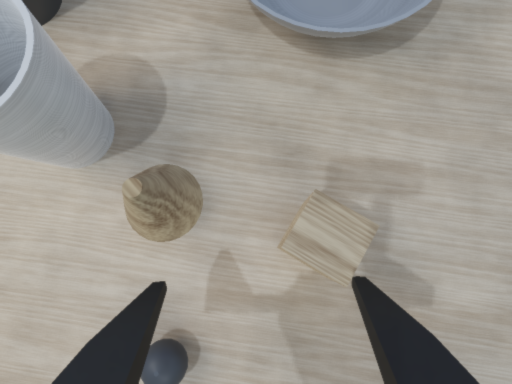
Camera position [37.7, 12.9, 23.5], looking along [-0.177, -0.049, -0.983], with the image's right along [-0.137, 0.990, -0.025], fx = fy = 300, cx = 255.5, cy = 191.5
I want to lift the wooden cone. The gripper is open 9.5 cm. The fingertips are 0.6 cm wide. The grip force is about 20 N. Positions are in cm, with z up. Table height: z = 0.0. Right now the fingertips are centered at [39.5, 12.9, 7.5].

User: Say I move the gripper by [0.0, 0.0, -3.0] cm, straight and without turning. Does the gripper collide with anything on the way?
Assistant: Yes.

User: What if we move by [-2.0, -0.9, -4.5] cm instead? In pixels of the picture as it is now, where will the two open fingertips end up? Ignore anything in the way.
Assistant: [180, 244] and [321, 240]

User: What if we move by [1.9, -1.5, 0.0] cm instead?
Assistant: [129, 318] and [318, 313]
